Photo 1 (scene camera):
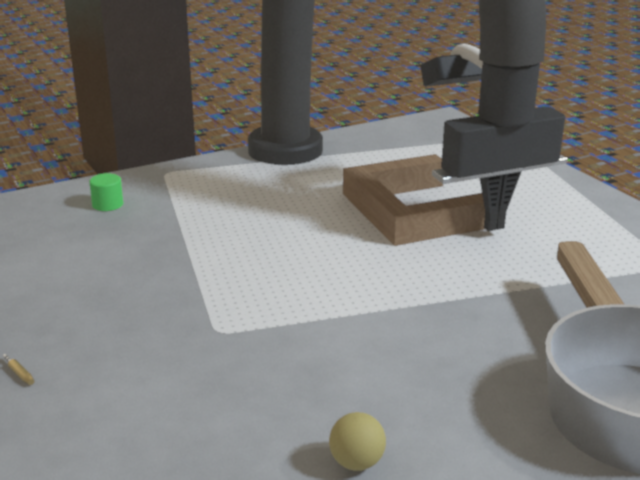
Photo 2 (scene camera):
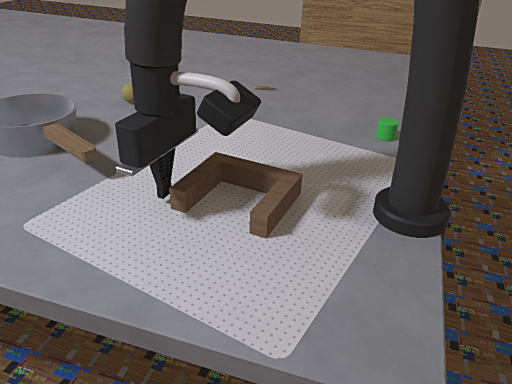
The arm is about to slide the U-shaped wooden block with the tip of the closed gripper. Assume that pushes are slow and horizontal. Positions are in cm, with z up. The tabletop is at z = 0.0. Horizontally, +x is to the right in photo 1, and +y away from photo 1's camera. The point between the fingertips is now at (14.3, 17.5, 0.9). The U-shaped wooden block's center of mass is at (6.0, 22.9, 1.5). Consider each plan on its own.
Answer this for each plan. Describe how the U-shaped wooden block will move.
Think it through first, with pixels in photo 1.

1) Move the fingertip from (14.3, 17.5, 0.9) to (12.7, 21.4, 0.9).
Center of mass: (405, 198)
Path: (494, 228) to (472, 210)
Looking along the push, its line passes 5.7 cm right of the center of mass.
Pushing on the right turns it counterclockwise.
Answer: It slides, and turns counterclockwise by about 10° (seen from above).

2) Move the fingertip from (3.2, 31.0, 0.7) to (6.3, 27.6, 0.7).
Center of mass: (405, 198)
Path: (374, 174) to (404, 186)
Looking along the push, its line passes 3.5 cm left of the center of mass.
Pushing on the left turns it clockwise.
Answer: It slides, and turns clockwise by about 5° (seen from above).

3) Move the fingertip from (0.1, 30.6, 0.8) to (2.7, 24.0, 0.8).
Center of mass: (405, 198)
Path: (346, 175) to (373, 201)
Looking along the push, its line passes 2.6 cm right of the center of mass.
Pushing on the right turns it counterclockwise.
Answer: It slides, and turns counterclockwise by about 10° (seen from above).
